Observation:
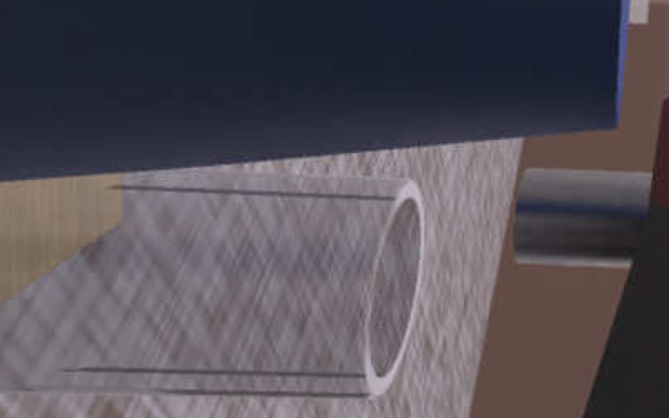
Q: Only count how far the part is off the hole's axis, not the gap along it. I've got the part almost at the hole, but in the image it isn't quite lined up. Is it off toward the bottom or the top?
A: top
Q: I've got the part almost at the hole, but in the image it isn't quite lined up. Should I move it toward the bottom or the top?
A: bottom
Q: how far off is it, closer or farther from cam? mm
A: closer, 6.0 mm
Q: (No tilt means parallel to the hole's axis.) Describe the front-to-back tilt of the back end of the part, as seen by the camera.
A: Leaning toward the camera
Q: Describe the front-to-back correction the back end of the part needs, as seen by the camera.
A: Leaning away from the camera
